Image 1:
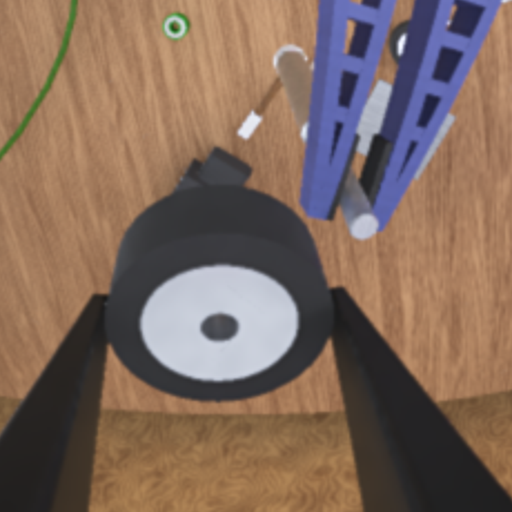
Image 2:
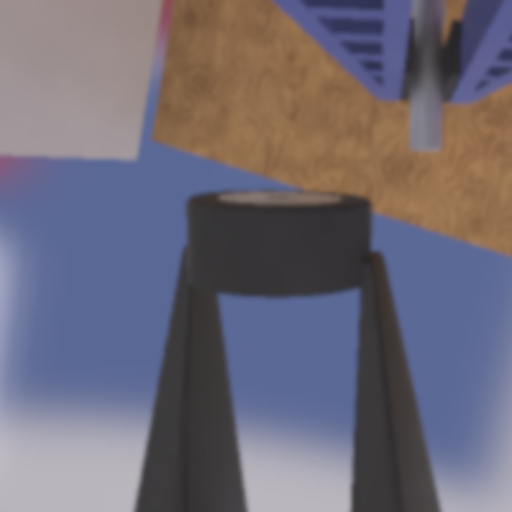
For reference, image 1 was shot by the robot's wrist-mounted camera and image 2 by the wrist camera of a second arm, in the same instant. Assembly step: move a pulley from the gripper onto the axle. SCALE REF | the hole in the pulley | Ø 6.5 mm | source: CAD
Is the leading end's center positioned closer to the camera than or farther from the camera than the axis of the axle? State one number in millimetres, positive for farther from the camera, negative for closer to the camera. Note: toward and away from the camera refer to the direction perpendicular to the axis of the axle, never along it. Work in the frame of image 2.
11.0
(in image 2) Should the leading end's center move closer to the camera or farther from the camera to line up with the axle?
Closer
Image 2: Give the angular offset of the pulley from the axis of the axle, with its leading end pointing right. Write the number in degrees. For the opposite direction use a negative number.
1
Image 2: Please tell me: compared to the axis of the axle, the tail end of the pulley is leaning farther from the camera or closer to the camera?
Closer
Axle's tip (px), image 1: (364, 228)
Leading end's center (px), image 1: (217, 270)
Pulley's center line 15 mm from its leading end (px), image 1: (219, 320)
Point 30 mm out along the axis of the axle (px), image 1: (404, 322)
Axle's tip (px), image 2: (425, 150)
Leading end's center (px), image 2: (281, 197)
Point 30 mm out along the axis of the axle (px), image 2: (421, 299)
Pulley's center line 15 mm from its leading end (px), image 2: (281, 268)
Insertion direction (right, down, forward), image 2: [0.02, -0.98, -0.20]
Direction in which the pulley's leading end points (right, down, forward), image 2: [0.03, -0.99, -0.17]
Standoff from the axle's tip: 10.9 mm
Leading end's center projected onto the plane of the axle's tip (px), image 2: (280, 144)
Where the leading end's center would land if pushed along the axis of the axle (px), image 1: (215, 238)
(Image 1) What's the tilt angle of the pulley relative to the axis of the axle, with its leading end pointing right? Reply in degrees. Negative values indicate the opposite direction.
0
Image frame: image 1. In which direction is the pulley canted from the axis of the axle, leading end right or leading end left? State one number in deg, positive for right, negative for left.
0
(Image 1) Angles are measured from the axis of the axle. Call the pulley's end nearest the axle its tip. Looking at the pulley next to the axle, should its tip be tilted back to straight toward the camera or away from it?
Its tip should be tilted back toward the camera.
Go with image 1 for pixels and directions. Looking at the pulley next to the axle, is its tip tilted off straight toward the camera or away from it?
Its tip is tilted off away from the camera.
